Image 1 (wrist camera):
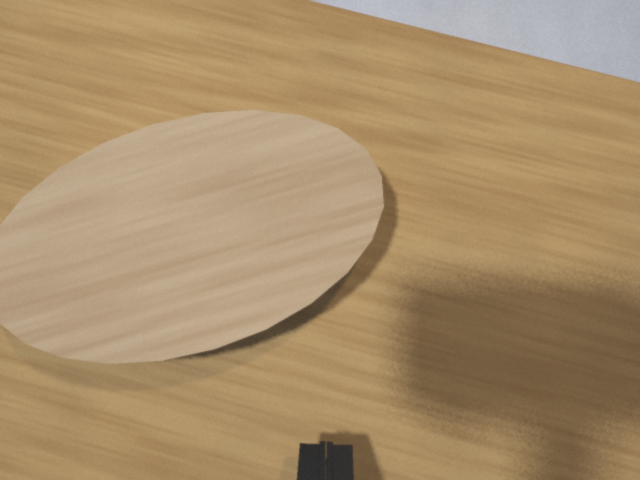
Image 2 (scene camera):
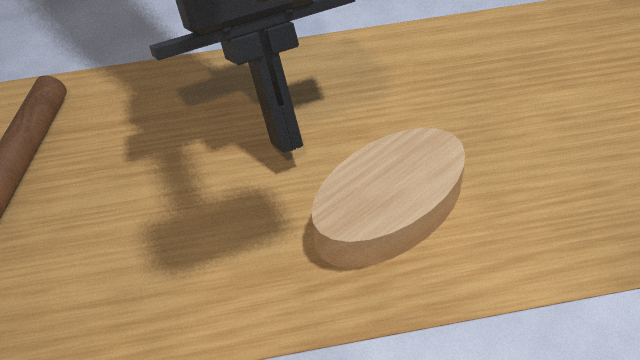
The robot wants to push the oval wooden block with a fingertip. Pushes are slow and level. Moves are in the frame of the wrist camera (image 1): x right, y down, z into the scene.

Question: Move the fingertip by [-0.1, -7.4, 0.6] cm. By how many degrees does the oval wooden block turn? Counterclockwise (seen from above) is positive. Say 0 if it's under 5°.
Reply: 36
